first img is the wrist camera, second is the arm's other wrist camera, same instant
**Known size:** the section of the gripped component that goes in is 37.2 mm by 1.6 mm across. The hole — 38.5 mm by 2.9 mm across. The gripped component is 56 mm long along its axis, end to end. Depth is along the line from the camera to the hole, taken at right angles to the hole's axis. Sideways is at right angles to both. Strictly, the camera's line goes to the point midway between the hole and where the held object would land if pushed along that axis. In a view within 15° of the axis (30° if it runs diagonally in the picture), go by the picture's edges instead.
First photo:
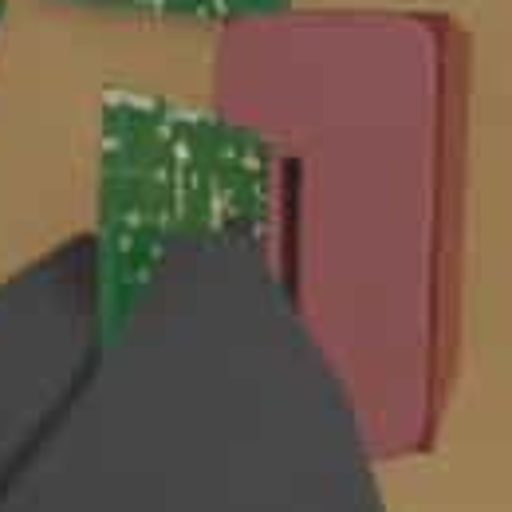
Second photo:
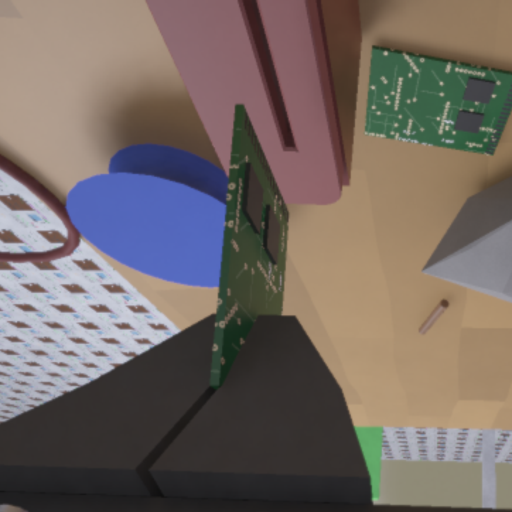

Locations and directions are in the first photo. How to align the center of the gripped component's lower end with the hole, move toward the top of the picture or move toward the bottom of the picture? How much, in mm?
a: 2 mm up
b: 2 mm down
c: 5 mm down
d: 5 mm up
c
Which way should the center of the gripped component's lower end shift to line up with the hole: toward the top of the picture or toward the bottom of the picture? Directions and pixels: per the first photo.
down
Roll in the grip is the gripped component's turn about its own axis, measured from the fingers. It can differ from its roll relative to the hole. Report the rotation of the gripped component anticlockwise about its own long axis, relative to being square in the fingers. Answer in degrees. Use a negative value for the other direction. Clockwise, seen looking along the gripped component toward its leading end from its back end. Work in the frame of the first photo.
-1
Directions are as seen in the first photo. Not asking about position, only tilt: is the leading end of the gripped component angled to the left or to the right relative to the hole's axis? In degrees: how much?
0°
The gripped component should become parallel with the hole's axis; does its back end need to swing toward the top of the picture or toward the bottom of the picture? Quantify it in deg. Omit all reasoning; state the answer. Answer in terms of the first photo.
down, 7°
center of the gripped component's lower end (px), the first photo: [259, 276]
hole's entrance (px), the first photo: [287, 289]
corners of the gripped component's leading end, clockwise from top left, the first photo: [259, 136], [270, 136], [262, 414], [251, 414]
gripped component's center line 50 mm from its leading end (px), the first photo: [127, 295]
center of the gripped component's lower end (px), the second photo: [266, 166]
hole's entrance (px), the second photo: [271, 83]
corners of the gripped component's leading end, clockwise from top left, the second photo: [235, 102], [243, 103], [289, 212], [283, 212]
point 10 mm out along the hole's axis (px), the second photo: [266, 118]
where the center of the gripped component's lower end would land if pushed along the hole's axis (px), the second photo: [275, 101]
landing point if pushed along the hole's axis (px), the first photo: [289, 257]
